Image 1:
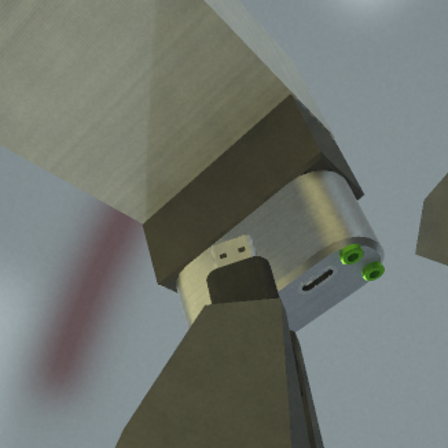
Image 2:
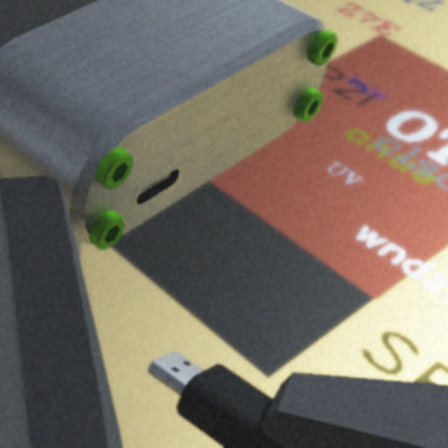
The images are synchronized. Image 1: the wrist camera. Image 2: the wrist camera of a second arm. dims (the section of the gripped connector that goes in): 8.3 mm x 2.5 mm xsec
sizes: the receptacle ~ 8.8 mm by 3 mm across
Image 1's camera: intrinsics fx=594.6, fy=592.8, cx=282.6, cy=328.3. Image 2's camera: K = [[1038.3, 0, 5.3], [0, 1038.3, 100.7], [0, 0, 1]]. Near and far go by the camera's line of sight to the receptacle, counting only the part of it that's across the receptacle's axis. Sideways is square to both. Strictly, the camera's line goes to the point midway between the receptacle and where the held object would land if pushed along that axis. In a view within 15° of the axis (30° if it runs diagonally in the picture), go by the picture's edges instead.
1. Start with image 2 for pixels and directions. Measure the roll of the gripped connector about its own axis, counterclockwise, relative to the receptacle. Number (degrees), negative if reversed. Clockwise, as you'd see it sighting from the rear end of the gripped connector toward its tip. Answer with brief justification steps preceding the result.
Across its tip, its midline runs from [158, 367] to [163, 354]
Matched to the receptacle, that would run from [160, 366] to [162, 355]
So it's rolled about 24° clockwise
Answer: -24
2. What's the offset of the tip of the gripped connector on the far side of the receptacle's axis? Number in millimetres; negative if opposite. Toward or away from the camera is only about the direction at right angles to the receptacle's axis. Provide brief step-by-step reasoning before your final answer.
Image 2: tip at [161, 361], receptacle at [158, 186]
Image 1: tip at [230, 242], receptacle at [317, 280]
Let g be the gap along the axis, d the offset away from image 2's camera, and s the offset downward in image 2
s ≈ 20.1 mm
In image 2 it looks 15.7 mm out along the axis: 0.89 g + 0.45 d - 0.04 s = 15.7
In image 1 it looks -12.2 mm across the axis (right is positive): -0.86 d + 0.51 s = -12.2
Solving: g = 5.3 mm, d = 26.1 mm
Answer: 26.1
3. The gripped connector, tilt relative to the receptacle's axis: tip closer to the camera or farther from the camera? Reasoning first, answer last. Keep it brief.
If it were straight, the gripped connector would be seen about 68° from end-on
It's seen about 71° from end-on
Its rear end leans 71 - 68 = 3° farther from the camera, so its tip points closer to the camera
Answer: Closer
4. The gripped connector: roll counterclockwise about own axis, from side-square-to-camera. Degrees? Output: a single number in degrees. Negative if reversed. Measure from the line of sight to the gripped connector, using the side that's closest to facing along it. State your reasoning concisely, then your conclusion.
Across its tip, its midline runs from [158, 367] to [163, 354]
Square to the camera, that would run from [156, 367] to [165, 354]
So it's rolled about 29° counterclockwise
Answer: 29
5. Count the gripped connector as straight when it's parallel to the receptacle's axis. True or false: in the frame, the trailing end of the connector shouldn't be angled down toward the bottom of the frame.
False
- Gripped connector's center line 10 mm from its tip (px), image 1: [241, 285]
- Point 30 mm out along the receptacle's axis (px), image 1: [364, 387]
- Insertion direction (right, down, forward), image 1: [-0.30, -0.80, 0.52]
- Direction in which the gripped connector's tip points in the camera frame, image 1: [-0.24, -0.84, 0.48]
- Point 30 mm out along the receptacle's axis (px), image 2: [340, 312]
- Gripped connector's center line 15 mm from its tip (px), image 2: [242, 418]
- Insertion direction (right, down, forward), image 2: [-0.65, -0.46, 0.60]
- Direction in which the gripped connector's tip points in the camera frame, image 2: [-0.72, -0.42, 0.55]
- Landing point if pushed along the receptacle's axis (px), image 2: [137, 341]
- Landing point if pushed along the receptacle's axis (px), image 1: [224, 224]
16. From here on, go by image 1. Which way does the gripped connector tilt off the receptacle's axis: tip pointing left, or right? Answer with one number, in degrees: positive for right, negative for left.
4
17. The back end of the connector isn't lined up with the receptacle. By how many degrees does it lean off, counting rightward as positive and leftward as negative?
-4°
